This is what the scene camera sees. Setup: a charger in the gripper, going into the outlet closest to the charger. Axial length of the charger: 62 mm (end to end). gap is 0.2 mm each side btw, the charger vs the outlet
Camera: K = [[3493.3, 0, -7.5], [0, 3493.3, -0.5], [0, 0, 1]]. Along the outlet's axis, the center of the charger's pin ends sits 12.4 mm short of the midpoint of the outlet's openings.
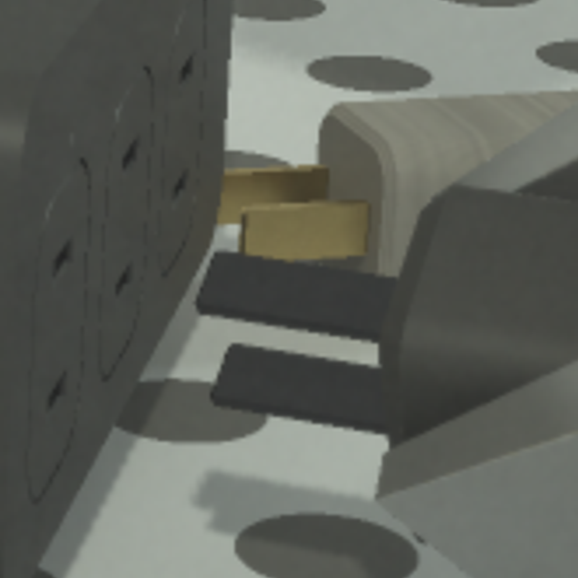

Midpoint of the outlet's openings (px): [59, 330]
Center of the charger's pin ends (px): [212, 327]
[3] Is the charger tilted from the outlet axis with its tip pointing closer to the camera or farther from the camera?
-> Farther
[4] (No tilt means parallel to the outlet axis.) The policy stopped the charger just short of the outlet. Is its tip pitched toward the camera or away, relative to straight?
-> Its tip is pitched away from the camera.
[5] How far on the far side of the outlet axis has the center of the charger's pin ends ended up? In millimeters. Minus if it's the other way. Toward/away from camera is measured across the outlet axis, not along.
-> 7
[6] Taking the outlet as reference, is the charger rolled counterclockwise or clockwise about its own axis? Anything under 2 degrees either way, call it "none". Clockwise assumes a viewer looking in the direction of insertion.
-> Counterclockwise
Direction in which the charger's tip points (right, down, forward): [-0.93, -0.13, 0.33]
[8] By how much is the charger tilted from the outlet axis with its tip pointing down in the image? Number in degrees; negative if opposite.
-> -2.4
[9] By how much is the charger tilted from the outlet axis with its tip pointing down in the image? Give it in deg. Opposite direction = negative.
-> -2.4
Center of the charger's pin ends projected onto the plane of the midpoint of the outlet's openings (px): [76, 311]
